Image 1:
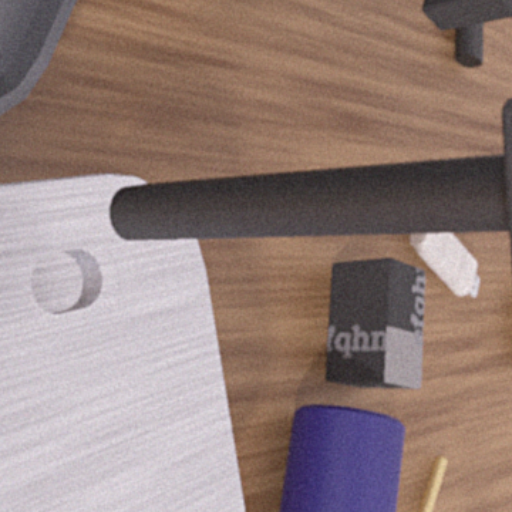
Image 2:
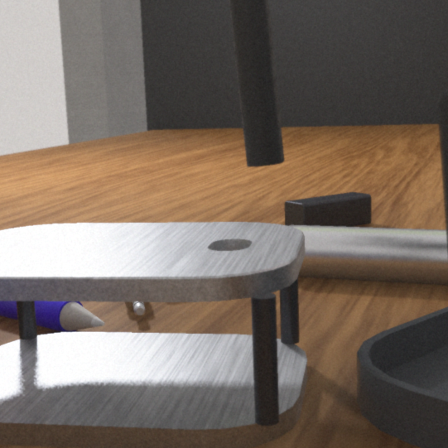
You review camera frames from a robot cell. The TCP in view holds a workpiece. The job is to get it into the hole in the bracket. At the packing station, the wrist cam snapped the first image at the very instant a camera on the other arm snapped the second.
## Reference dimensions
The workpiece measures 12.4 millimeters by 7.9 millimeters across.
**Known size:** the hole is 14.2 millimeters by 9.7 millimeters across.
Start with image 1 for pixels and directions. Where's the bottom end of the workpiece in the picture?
(141, 211)

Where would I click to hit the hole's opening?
(68, 281)

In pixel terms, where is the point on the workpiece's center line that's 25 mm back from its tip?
(277, 204)

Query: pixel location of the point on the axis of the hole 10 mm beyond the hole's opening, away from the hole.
(109, 276)

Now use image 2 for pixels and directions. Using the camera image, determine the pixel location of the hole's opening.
(230, 244)

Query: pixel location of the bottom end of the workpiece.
(265, 163)

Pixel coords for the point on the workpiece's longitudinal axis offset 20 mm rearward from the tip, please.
(256, 73)

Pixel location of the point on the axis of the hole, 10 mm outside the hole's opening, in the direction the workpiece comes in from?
(228, 201)

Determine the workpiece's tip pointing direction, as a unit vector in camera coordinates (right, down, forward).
[0.11, 0.98, 0.18]

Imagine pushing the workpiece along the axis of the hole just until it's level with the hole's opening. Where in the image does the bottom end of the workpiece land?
(268, 245)

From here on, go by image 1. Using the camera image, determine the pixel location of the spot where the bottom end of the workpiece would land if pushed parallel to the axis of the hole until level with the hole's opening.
(60, 225)

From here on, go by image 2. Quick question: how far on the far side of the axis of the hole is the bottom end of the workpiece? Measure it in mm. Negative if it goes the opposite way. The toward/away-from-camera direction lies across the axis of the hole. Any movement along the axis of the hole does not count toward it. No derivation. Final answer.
-1.8

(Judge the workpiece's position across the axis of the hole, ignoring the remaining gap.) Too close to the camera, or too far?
Too close.

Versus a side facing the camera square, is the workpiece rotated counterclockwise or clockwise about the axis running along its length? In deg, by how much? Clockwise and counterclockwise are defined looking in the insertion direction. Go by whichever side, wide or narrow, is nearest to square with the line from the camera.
7° clockwise

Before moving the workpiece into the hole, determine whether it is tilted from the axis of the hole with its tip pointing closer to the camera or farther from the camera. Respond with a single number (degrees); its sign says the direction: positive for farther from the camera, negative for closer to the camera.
-1

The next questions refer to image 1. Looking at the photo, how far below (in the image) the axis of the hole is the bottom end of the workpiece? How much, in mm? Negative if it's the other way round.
-8.9

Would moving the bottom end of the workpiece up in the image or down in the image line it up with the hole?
down

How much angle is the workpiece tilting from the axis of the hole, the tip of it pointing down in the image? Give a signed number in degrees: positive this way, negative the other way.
-4
